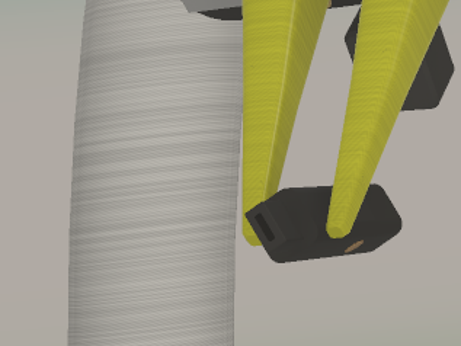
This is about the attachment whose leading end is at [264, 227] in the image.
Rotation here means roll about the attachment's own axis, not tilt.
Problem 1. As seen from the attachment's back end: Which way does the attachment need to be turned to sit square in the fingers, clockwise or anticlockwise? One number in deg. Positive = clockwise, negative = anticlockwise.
-27
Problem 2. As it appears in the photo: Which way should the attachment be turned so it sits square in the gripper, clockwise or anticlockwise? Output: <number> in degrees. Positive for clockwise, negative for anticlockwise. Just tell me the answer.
27
